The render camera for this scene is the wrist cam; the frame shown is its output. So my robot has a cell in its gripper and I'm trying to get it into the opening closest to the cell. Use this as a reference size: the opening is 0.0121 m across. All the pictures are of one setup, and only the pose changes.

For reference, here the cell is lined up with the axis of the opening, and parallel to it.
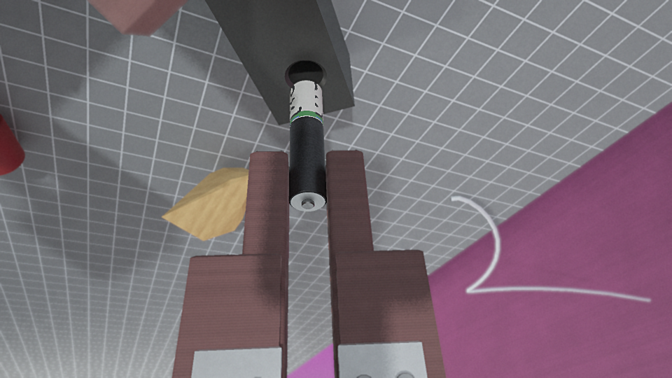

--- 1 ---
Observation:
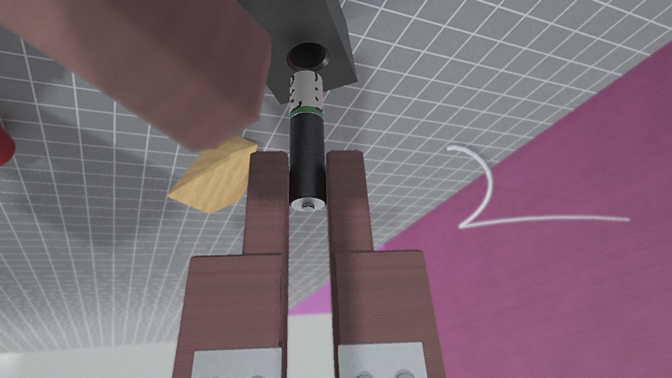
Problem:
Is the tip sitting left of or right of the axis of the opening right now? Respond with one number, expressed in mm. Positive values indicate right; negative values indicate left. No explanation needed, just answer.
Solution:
-1.6
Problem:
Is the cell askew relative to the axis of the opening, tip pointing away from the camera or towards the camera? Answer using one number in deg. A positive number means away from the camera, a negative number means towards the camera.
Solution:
1
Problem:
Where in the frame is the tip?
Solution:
(306, 80)
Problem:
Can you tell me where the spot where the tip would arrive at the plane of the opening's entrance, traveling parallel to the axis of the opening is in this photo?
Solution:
(303, 59)
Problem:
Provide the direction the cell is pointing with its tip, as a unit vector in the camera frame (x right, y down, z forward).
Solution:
[-0.04, -0.90, 0.44]

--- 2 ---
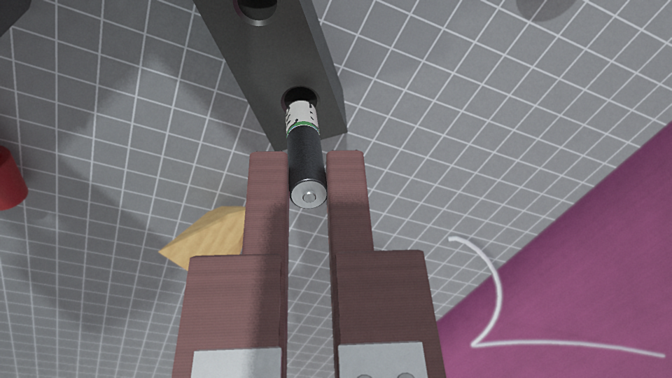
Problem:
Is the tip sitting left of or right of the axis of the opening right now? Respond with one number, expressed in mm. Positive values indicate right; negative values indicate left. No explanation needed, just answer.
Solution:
0.1
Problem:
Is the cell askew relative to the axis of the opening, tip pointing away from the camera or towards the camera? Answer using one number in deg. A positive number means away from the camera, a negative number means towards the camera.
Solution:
7
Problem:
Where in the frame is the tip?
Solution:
(300, 113)
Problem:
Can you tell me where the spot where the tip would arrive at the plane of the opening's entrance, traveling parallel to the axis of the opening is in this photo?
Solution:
(301, 98)
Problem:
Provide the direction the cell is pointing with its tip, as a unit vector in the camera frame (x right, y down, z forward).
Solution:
[-0.11, -0.63, 0.77]

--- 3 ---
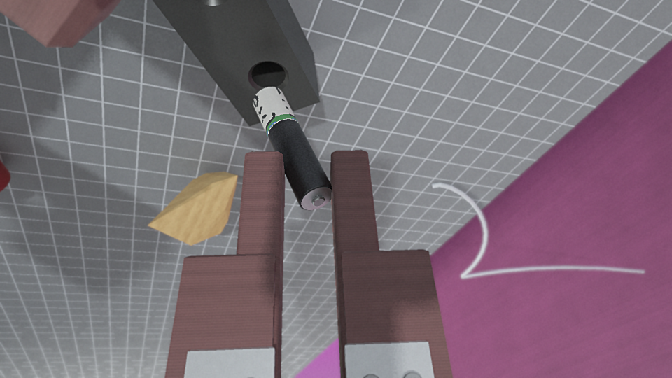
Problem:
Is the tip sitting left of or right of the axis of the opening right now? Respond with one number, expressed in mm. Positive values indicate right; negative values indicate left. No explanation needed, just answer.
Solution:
-0.4
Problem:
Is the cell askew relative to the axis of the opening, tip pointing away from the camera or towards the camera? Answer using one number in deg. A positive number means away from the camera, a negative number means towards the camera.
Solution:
3
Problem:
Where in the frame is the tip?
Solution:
(268, 99)
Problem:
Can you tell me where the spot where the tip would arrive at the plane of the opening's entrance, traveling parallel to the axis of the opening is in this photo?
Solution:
(267, 70)
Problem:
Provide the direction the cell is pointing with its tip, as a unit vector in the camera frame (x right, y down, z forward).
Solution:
[-0.39, -0.74, 0.55]

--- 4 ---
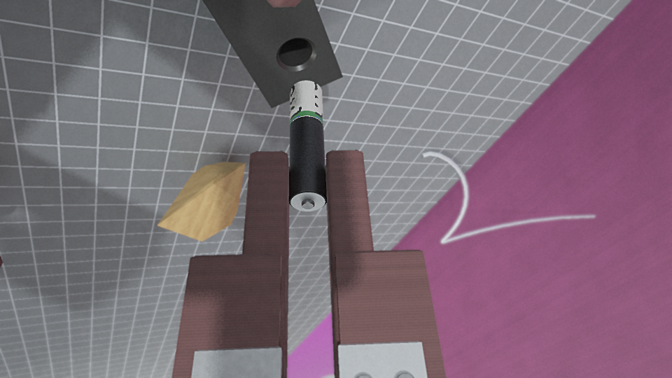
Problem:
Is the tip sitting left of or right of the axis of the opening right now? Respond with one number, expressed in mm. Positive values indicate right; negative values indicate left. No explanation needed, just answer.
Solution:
-1.3
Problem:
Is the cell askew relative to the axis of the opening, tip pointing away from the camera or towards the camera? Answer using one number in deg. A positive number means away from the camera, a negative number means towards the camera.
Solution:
5
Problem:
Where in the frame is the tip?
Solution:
(306, 92)
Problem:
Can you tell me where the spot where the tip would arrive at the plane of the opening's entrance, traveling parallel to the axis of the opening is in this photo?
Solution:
(294, 59)
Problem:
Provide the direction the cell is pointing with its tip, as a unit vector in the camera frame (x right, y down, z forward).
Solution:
[-0.05, -0.82, 0.58]

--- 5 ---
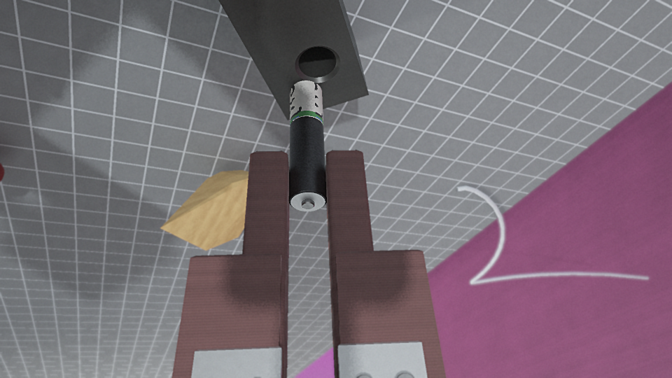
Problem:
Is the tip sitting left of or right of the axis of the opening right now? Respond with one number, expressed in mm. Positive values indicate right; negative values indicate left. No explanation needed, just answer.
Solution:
-5.0
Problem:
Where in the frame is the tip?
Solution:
(306, 92)
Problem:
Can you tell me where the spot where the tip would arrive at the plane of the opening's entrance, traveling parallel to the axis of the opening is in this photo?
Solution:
(306, 90)
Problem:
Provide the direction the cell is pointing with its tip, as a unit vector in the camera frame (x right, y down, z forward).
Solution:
[-0.05, -0.82, 0.58]

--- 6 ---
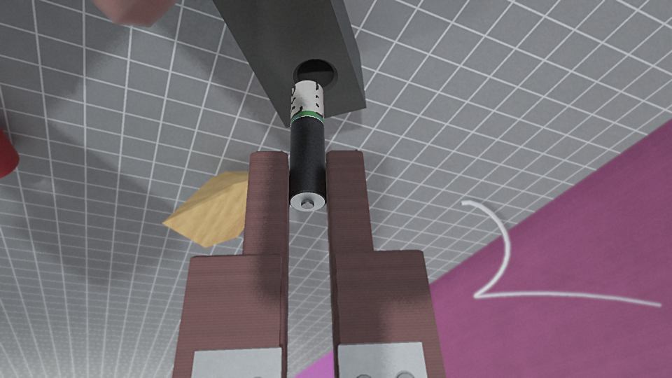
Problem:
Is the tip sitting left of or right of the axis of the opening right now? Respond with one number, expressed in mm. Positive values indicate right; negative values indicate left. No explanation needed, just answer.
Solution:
-2.8
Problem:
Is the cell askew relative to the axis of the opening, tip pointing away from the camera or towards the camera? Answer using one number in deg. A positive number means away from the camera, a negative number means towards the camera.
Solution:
0
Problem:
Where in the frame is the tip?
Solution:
(307, 91)
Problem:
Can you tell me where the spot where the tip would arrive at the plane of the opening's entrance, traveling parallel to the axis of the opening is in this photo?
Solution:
(307, 91)
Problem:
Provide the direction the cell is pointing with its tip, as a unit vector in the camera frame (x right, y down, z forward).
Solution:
[-0.04, -0.82, 0.58]

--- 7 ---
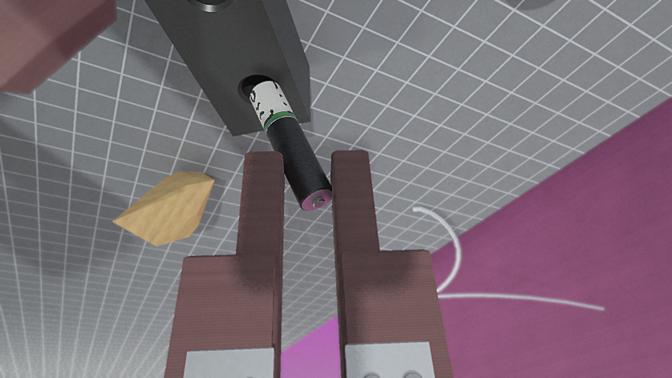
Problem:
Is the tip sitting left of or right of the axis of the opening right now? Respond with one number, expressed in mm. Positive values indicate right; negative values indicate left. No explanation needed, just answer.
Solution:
1.8
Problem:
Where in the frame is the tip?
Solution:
(265, 93)
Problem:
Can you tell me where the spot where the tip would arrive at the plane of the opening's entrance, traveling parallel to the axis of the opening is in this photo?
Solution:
(265, 85)
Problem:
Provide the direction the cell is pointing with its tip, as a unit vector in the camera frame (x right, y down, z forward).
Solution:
[-0.41, -0.78, 0.47]
